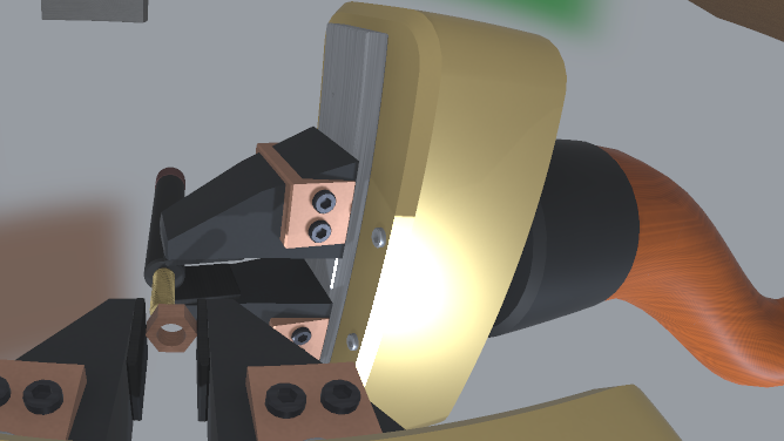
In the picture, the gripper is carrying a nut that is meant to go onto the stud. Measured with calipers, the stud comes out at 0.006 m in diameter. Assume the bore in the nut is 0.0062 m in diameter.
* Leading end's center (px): [171, 320]
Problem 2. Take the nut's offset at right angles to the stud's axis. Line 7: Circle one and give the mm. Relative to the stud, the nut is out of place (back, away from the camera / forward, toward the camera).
Forward, toward the camera, 3.6 mm
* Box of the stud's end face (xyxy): [149, 304, 173, 322]
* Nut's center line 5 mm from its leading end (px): [171, 335]
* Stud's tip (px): [161, 313]
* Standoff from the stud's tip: 6.9 mm
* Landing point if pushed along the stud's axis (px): [172, 301]
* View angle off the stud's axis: 39.1 degrees
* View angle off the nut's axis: 37.3 degrees
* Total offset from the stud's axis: 4.4 mm
